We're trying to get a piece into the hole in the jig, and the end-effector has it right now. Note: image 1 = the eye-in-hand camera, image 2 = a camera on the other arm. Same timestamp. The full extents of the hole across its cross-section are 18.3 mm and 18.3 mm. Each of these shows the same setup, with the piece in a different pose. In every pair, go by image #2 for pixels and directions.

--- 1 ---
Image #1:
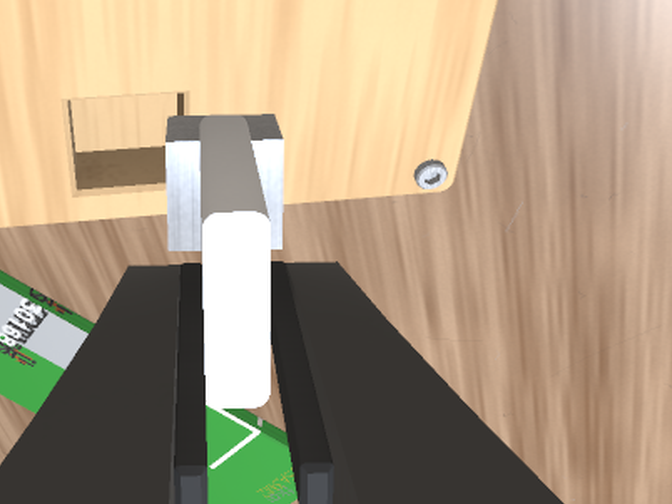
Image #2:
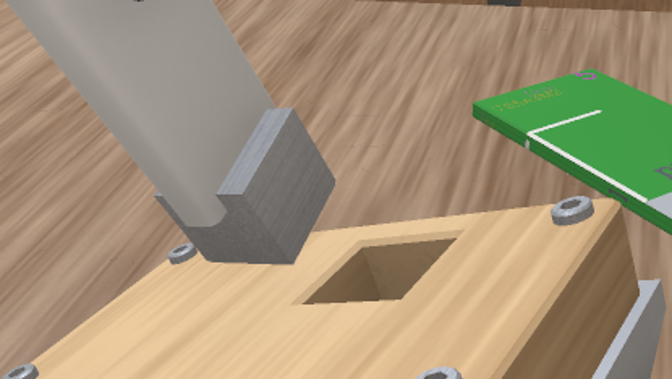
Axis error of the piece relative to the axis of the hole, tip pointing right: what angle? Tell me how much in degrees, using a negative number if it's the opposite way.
8.5
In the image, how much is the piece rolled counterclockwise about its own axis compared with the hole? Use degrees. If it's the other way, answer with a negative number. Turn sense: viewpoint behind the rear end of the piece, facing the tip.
0.0
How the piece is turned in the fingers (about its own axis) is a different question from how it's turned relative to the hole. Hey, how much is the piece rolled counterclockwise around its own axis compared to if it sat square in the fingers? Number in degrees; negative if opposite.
0.0
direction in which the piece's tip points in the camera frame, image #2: [0.39, 0.54, 0.74]
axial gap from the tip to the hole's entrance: 9.7 mm

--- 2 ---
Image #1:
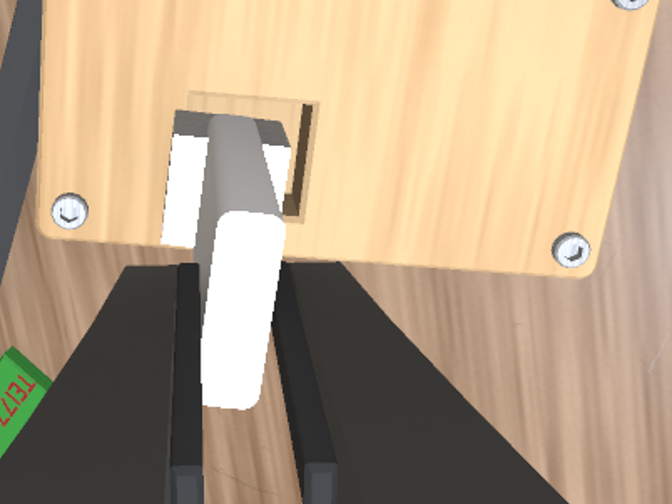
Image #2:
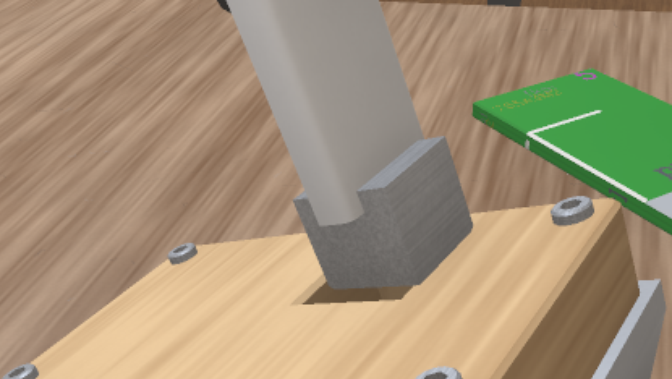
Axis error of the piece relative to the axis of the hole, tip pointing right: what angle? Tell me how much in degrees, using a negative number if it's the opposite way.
0.2
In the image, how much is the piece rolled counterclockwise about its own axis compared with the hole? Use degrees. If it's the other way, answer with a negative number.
-1.9
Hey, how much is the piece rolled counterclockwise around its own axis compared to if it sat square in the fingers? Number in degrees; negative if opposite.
-7.9
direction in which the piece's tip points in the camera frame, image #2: [0.34, 0.81, 0.48]
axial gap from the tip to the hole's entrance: 0.2 mm

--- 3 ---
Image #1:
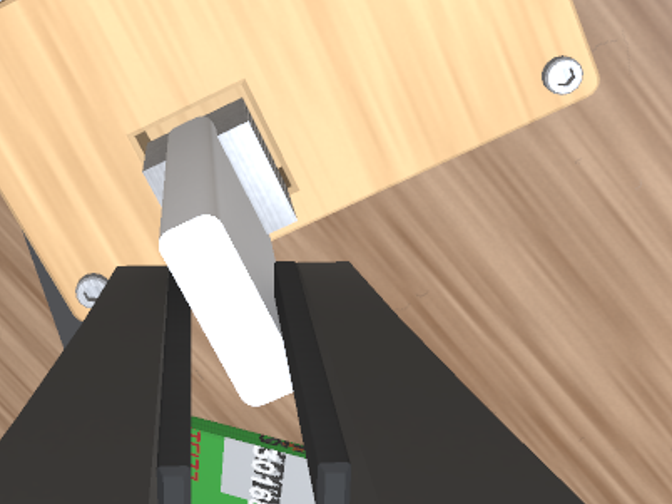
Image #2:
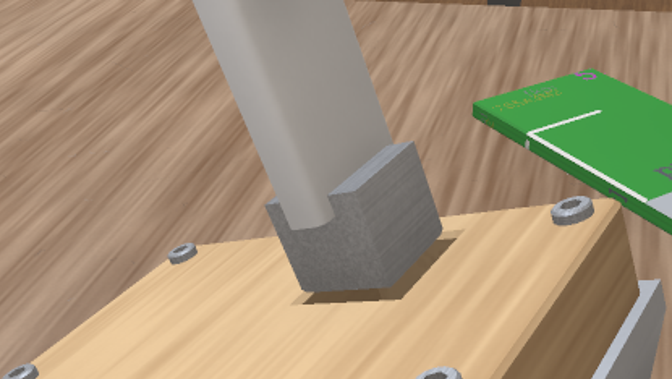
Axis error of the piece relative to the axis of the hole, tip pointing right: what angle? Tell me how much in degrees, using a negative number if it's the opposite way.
0.2
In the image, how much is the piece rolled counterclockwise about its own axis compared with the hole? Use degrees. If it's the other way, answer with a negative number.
0.0
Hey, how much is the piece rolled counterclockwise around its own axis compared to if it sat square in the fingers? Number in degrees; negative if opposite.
25.3
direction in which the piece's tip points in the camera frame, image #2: [0.34, 0.81, 0.48]
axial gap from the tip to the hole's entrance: 0.5 mm

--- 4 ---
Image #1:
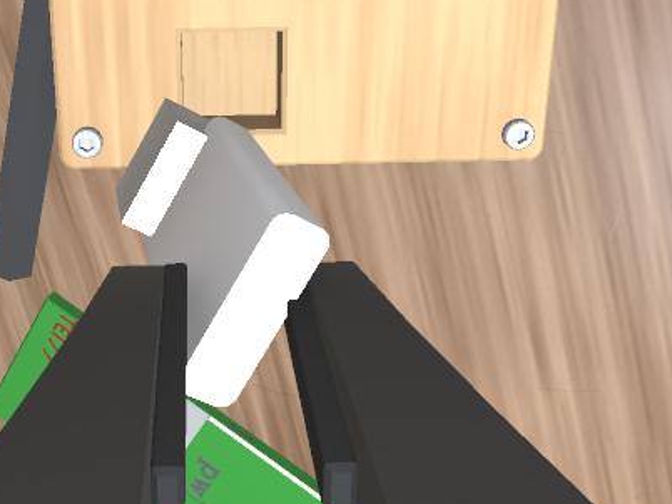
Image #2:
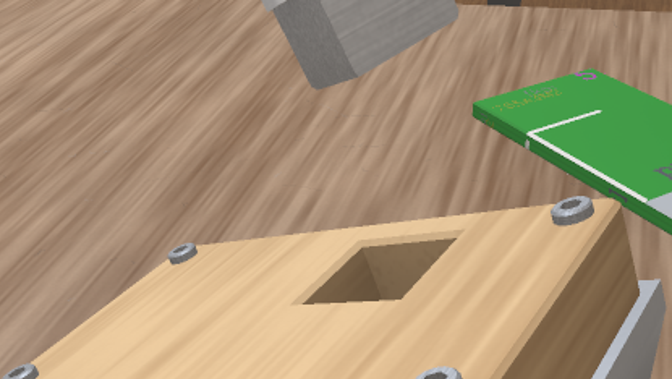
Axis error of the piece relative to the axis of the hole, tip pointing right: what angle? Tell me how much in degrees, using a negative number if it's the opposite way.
6.7
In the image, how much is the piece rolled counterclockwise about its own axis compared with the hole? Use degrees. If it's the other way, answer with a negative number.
-30.2
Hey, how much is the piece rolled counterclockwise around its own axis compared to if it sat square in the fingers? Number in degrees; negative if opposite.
-30.2
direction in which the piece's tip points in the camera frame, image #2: [0.45, 0.80, 0.39]
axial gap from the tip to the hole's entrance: 27.0 mm
